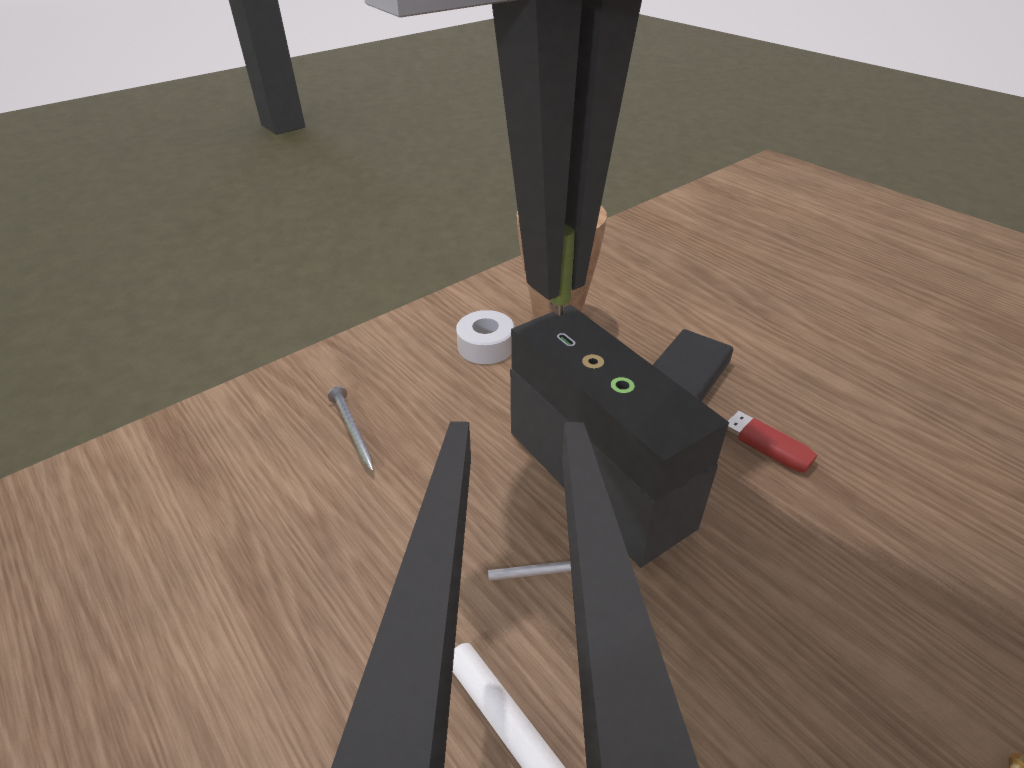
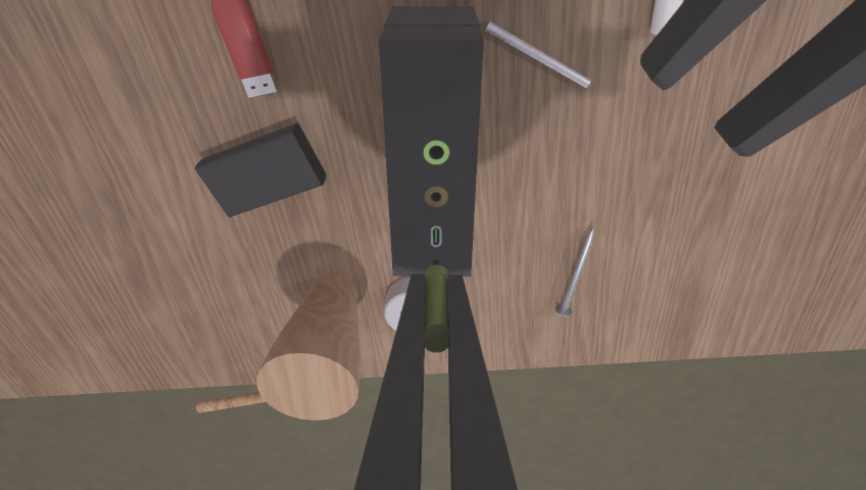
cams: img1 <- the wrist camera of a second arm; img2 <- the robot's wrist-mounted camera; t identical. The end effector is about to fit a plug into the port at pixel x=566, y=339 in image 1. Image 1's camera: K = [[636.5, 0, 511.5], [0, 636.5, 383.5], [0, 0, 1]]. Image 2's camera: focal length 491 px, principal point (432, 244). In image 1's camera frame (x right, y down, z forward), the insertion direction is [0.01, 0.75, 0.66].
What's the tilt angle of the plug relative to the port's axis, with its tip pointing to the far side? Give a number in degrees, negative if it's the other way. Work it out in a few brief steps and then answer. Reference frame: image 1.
Tip at (556, 311)
10 mm back along its center line: (556, 291)
If it were straight, that would be at (556, 291)
The difference has a component of 0.0 px to the far side
At about 1.29 px/mm, that's 0.0 / 1.29 = 0.0 mm
Its back end leans asin(0.0 / 10) = 0° that way
So: 0

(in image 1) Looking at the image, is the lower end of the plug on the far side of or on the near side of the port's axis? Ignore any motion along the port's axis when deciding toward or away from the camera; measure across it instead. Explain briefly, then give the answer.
Image 1: tip at (556, 311), port at (566, 339)
Image 2: tip at (436, 267), port at (436, 236)
Let g be the gap along the axis, d the offset away from image 1's camera, and s the offset to the right in image 1
s ≈ -5.1 mm
In image 1 it looks 12.2 mm out along the axis: 0.8 g + 0.6 d + 0.01 s = 12.2
In image 2 it looks 0.3 mm across the axis (right is positive): -0.63 d - 0.77 s = 0.3
Solving: g = 11.0 mm, d = 5.8 mm
So: Far side

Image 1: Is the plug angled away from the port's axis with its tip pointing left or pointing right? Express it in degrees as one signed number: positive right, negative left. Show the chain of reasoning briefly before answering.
Tip at (556, 311)
10 mm back along its center line: (556, 291)
If it were straight, that would be at (556, 291)
The difference has a component of 0.0 px left
At about 2.36 px/mm, that's 0.0 / 2.36 = 0.0 mm
Its back end leans asin(0.0 / 10) = 0° that way
So: 0

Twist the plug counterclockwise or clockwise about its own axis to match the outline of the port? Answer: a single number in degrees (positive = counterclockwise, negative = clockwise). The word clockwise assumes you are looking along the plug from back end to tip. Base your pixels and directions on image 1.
0

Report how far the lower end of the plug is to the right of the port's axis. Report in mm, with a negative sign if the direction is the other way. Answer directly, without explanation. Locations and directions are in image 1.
-5.1

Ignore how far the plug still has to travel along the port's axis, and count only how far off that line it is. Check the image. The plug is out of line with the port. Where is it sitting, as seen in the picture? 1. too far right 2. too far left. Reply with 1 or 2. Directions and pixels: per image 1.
2
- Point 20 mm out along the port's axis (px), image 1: (568, 301)
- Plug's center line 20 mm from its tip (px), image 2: (436, 300)
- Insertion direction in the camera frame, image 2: [0.01, -0.56, 0.83]
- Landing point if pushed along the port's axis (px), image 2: (436, 251)
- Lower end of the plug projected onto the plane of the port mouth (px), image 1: (555, 331)
